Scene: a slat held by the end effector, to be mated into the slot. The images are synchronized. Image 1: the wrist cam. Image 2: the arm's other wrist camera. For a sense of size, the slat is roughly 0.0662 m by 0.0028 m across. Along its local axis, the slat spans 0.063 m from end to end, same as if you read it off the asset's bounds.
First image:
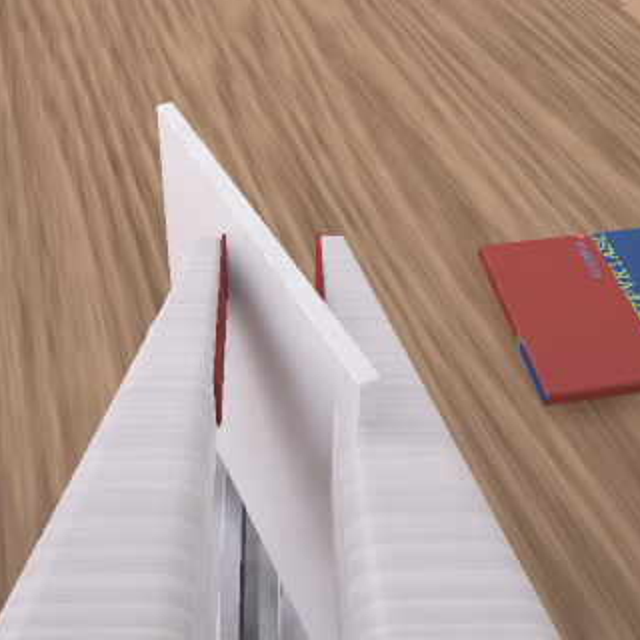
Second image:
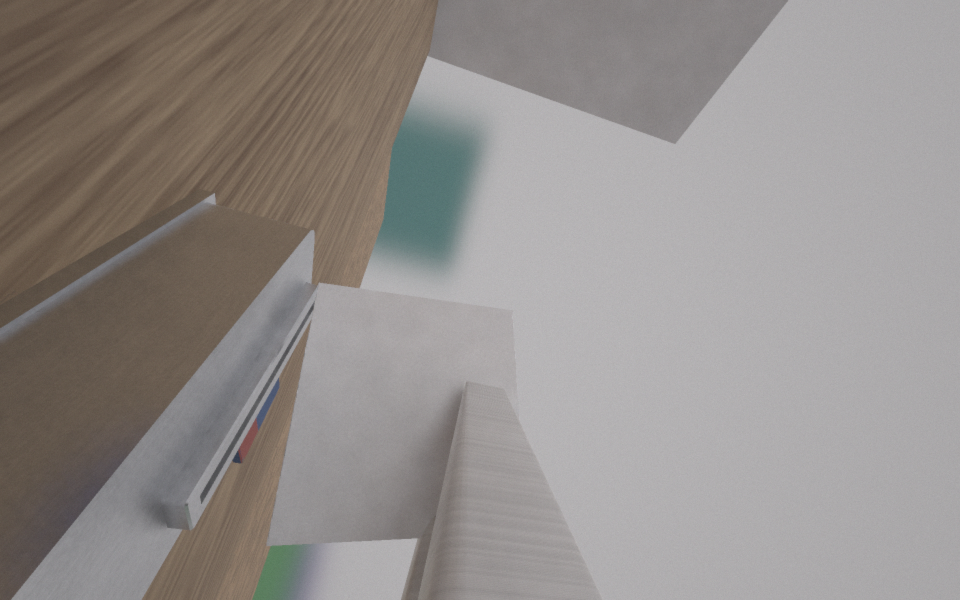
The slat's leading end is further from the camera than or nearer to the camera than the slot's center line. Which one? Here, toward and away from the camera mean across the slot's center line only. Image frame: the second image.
nearer
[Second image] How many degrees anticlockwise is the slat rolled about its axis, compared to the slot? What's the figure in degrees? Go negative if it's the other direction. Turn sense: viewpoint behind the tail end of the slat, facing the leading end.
26
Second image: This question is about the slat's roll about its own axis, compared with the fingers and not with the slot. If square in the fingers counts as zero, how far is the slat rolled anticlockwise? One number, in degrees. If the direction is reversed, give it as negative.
26
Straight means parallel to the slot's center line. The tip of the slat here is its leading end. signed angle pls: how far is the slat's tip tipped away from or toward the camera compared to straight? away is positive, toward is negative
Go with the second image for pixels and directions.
-6°
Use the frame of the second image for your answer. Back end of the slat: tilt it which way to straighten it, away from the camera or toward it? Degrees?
Toward the camera, 6°
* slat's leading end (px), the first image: [250, 501]
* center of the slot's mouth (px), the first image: [251, 494]
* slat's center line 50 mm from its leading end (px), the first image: [245, 280]
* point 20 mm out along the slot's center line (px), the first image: [248, 436]
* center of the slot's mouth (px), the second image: [273, 375]
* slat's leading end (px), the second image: [296, 395]
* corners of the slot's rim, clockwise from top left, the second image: [315, 299], [314, 306], [201, 504], [199, 496]
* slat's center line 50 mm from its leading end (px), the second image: [477, 405]
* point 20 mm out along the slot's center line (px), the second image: [349, 390]
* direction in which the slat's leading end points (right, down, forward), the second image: [-0.94, -0.14, -0.31]
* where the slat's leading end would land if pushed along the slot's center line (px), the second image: [265, 389]
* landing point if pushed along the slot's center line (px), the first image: [251, 522]
